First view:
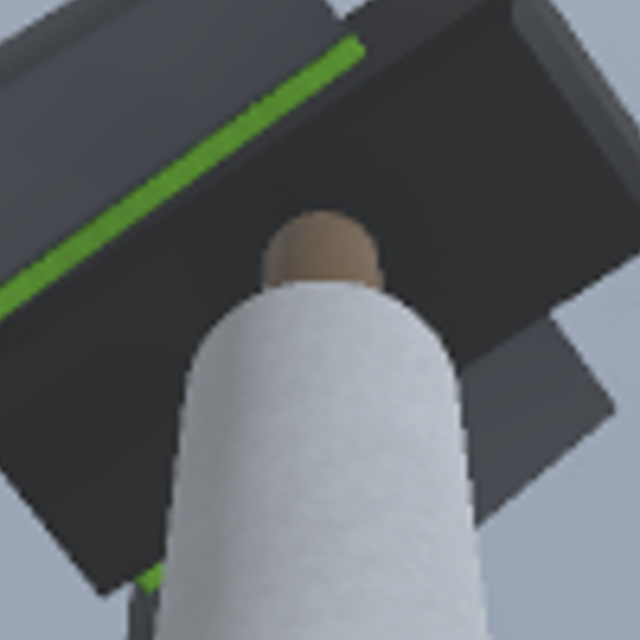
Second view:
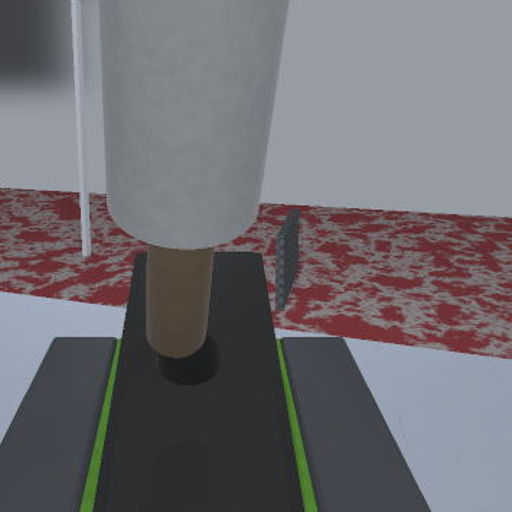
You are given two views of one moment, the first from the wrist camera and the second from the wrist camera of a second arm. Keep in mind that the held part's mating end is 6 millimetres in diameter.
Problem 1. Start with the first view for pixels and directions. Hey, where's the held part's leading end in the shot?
(321, 262)
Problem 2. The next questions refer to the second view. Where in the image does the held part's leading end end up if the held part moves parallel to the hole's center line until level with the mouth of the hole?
(176, 348)
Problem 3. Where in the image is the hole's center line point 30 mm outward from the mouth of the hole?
(185, 67)
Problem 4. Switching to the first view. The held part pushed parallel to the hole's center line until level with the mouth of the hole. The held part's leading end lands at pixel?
(322, 248)
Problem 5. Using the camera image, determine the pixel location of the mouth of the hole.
(321, 277)
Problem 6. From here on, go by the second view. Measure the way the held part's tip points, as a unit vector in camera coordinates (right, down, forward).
[-0.06, 0.85, 0.52]
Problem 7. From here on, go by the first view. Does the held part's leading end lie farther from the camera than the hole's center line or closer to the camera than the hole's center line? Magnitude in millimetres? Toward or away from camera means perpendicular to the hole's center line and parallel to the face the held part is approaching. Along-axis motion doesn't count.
1.6 mm closer
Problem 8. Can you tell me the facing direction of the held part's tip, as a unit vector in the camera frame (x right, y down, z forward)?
[-0.01, -0.31, 0.95]
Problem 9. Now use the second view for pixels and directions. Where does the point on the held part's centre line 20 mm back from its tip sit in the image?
(185, 161)
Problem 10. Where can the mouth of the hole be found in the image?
(189, 356)
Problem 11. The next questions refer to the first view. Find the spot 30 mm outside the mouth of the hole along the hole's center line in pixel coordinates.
(316, 529)
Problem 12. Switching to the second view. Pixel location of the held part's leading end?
(176, 333)
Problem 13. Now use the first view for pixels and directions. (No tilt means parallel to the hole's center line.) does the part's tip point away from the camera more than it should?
no
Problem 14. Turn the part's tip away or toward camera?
away
